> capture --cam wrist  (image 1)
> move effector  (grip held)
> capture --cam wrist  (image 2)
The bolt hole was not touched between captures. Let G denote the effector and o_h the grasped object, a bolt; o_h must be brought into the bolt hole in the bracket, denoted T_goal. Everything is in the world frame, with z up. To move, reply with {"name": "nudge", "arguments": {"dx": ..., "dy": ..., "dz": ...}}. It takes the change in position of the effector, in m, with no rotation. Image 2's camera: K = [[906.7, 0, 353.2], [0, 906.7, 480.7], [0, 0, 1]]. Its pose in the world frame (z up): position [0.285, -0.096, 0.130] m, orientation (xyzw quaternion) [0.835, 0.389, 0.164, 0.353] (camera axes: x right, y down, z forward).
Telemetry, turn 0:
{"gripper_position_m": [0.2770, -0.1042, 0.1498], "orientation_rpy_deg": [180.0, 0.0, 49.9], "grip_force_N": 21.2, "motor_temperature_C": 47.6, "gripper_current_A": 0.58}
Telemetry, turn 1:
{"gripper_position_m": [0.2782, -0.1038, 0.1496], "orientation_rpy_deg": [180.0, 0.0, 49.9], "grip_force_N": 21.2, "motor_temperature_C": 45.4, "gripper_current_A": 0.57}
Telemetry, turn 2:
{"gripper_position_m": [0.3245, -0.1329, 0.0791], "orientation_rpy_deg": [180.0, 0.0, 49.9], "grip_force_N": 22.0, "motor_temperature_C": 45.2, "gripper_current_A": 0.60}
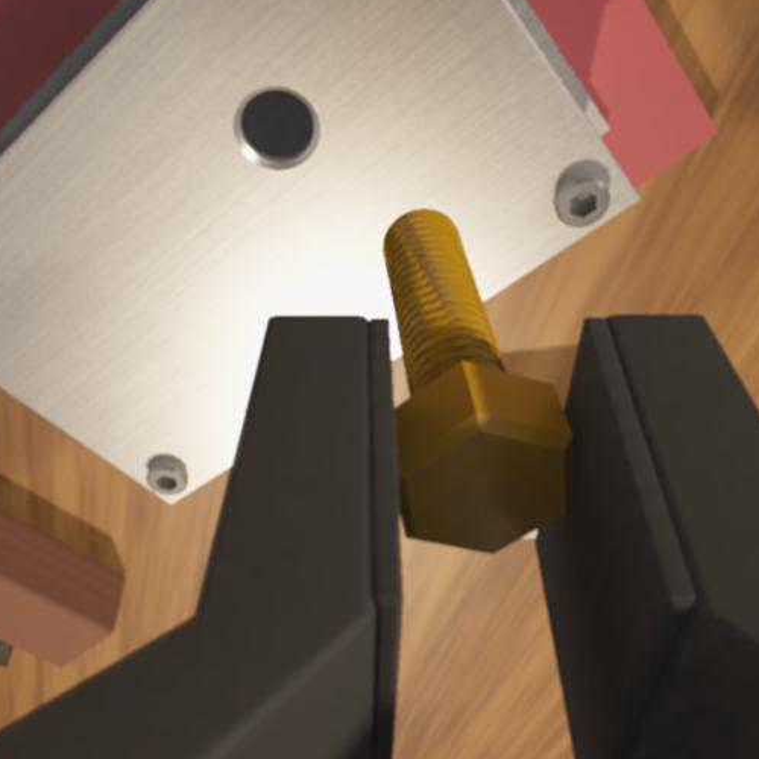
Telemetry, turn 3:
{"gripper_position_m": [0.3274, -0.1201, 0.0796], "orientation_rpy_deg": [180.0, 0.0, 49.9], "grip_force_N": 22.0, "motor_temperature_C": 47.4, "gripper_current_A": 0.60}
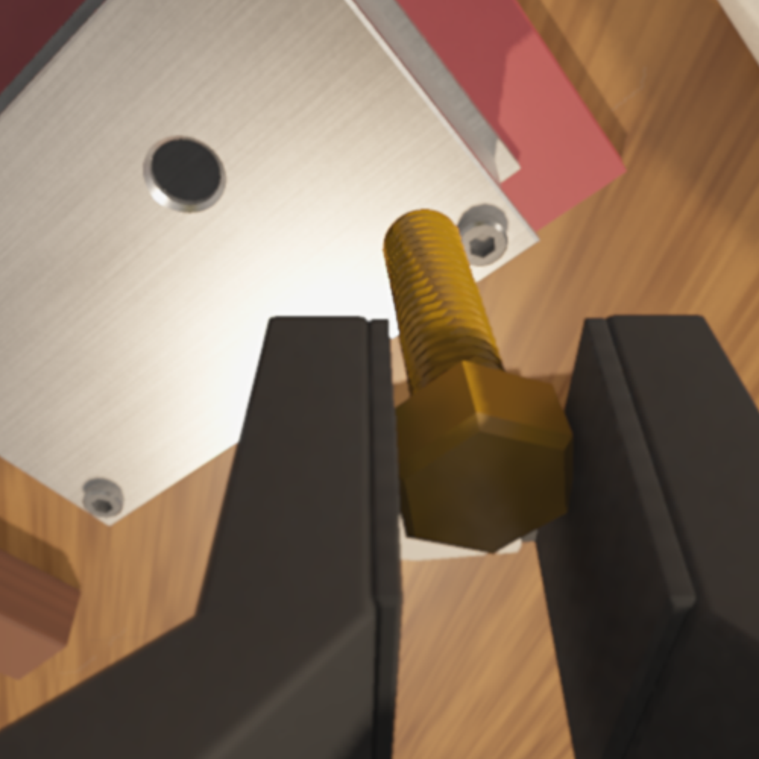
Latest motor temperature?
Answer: 47.4 C

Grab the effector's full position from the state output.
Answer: [0.3274, -0.1201, 0.0796]
